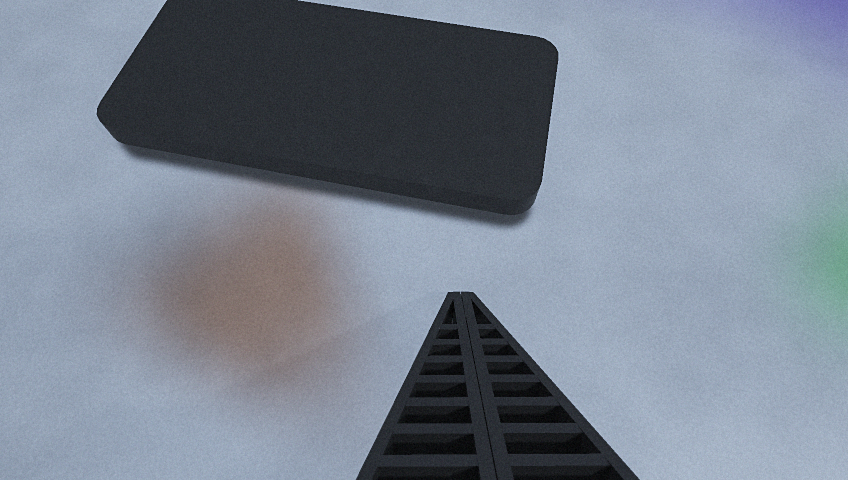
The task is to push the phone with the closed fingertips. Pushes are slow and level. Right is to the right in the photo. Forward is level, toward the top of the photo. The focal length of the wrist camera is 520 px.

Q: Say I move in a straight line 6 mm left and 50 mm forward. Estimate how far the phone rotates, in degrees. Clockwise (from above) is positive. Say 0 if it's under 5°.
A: -11
